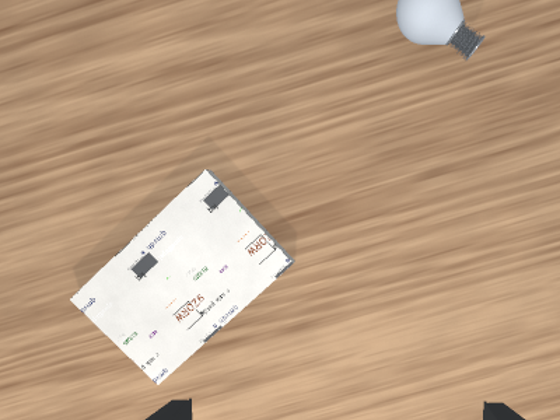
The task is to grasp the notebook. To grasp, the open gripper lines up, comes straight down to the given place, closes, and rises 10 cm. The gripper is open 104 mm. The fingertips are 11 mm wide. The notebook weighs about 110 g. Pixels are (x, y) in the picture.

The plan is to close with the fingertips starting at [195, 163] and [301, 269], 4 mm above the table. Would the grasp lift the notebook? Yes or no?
Yes
